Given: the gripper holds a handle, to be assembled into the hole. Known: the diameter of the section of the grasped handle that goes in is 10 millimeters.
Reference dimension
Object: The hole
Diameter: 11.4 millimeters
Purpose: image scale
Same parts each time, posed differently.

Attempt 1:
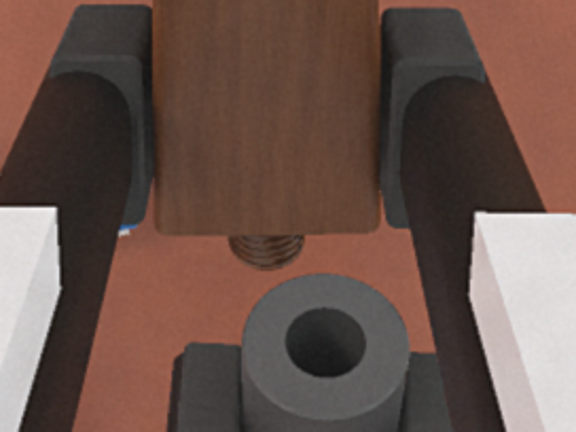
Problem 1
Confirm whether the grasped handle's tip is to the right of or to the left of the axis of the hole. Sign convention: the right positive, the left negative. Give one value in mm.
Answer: -8.4

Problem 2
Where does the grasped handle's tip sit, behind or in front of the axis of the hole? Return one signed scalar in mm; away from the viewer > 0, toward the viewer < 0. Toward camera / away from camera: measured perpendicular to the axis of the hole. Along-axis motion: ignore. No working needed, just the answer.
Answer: -0.6

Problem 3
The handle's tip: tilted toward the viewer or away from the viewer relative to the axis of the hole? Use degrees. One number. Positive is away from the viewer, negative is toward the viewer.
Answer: 0.3
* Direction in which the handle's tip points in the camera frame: [0.01, 0.65, 0.76]

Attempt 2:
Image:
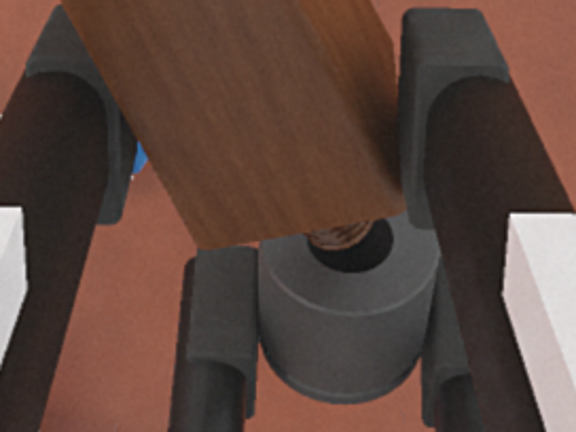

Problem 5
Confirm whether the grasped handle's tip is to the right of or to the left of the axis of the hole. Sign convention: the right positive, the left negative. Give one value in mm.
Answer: -1.7

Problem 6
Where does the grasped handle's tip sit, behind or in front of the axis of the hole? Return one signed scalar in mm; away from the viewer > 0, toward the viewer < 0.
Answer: -0.9

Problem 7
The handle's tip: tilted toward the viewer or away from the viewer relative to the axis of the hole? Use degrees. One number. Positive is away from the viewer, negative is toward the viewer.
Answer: 8.5
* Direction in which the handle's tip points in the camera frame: [0.31, 0.54, 0.78]

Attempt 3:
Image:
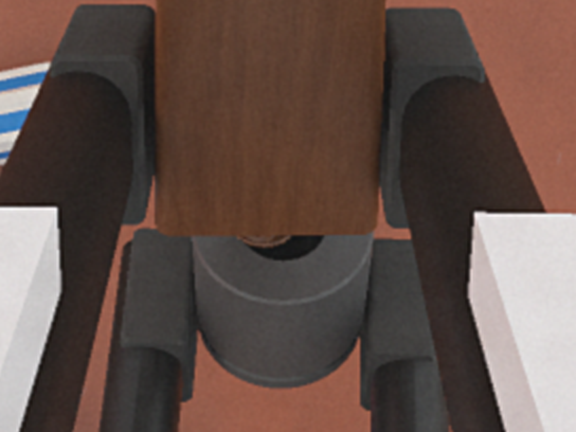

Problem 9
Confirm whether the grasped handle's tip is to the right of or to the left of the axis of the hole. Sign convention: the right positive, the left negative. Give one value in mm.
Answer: -2.4

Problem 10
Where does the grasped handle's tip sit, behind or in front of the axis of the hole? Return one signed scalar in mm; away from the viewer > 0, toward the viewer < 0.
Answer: 0.1

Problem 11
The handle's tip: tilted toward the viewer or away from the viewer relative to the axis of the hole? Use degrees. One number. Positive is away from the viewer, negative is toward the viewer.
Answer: 6.5
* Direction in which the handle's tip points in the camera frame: [-0.01, 0.53, 0.85]

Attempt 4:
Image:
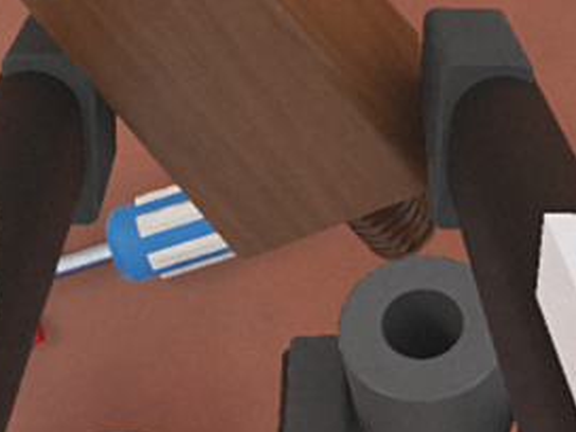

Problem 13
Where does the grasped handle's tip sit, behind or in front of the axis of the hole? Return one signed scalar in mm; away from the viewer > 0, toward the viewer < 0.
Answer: -2.1

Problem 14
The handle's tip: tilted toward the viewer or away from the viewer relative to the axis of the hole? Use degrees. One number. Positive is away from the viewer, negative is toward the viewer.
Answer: -3.1
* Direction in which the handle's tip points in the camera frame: [0.53, 0.58, 0.61]
